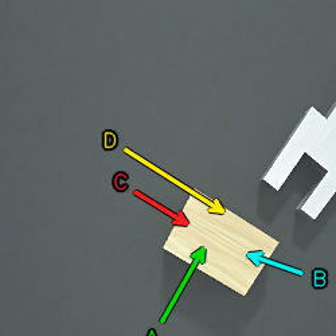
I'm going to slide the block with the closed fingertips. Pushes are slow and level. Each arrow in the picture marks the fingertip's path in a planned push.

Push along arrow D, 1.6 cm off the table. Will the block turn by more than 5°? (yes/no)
yes
